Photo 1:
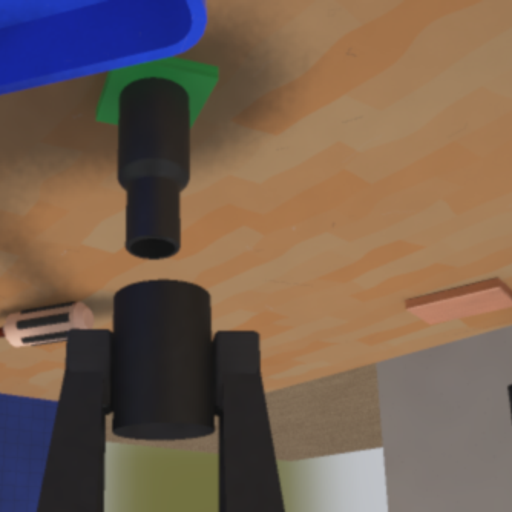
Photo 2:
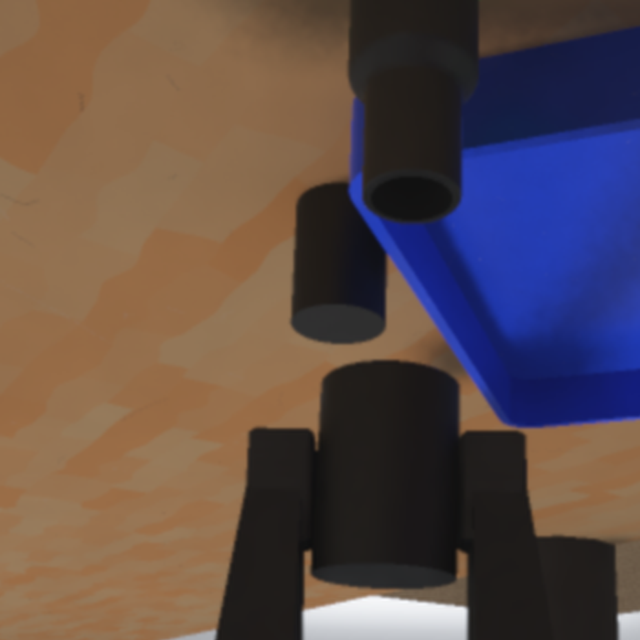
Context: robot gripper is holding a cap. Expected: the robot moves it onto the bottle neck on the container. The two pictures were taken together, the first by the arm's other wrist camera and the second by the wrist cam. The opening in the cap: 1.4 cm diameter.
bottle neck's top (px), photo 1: (152, 248)
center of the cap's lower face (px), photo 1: (162, 297)
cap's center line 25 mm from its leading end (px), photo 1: (163, 426)
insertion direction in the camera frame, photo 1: [0.00, -0.97, 0.26]
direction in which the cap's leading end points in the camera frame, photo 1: [-0.01, -0.97, 0.26]
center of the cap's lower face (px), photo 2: (390, 385)
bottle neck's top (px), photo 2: (411, 199)
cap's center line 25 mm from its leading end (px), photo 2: (384, 569)
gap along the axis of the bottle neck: 1.8 cm
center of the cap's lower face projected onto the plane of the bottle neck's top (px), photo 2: (393, 264)
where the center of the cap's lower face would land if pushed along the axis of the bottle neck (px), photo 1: (162, 212)
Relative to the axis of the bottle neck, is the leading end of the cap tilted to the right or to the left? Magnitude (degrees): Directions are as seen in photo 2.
right, 1.0°
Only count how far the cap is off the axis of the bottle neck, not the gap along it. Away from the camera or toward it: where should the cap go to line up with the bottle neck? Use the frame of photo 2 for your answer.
Toward it
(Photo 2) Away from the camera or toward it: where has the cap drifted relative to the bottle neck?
Away from it
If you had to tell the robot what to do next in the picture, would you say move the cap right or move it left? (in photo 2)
I'd say move it right.
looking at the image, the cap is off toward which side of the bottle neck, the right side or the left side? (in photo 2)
the left side
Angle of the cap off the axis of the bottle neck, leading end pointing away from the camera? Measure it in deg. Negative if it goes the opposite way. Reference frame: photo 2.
0.1
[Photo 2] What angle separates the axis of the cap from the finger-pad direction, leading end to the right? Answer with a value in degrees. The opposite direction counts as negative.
1.4
